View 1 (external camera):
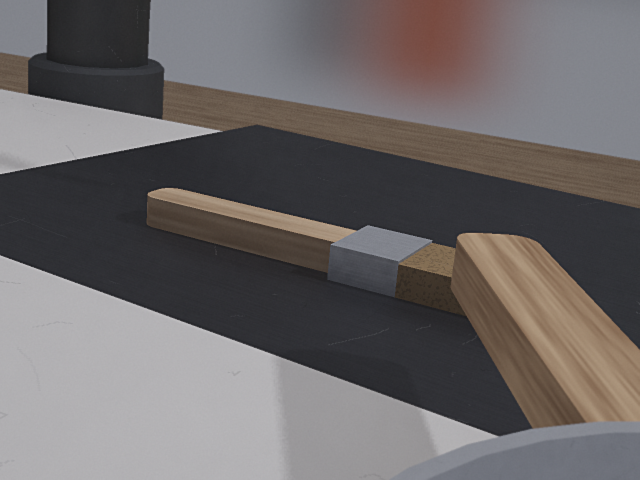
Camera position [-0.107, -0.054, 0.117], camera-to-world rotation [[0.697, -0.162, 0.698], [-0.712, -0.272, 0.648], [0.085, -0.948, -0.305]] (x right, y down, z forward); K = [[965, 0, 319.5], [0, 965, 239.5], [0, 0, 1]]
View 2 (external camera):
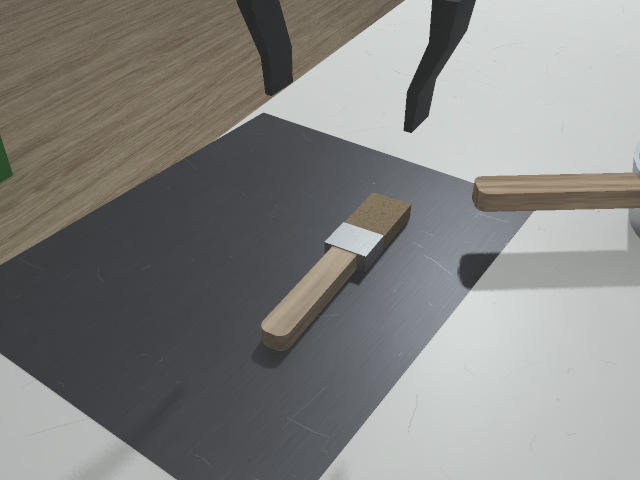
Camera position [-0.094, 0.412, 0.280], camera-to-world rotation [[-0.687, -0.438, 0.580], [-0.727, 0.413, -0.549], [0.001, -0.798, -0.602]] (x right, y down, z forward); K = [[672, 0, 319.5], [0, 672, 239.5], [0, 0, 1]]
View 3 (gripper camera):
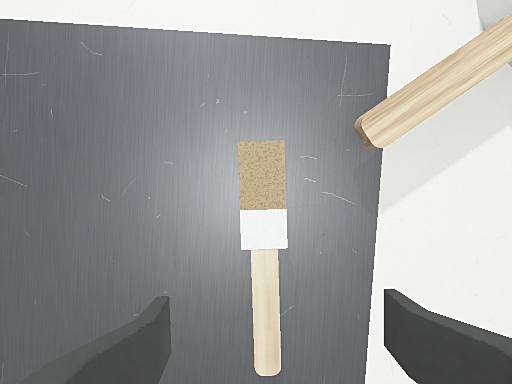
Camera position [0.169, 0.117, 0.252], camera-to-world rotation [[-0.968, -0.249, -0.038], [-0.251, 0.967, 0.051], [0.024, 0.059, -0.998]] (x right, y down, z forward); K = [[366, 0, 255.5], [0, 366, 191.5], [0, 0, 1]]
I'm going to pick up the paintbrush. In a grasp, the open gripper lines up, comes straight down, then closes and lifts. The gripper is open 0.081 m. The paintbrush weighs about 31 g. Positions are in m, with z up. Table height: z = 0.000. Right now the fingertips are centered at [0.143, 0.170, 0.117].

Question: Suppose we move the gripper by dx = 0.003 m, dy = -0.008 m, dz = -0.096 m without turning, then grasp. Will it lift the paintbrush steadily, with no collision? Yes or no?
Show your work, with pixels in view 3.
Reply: Open fingertips: [200, 248] and [326, 244]
Their height above the table: 0.021 m
Way in: clear.
Between the pads: nothing. They close 0.008 m short of it.
Answer: No

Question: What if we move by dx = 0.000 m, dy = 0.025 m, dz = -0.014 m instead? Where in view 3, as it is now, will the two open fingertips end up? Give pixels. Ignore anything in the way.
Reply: [163, 367] and [355, 359]

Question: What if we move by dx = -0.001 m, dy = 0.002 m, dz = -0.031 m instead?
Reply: [186, 302] and [360, 296]

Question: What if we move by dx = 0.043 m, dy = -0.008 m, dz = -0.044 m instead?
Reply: [107, 250] and [271, 245]

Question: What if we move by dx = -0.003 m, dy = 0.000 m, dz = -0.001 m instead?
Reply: [178, 326] and [390, 318]
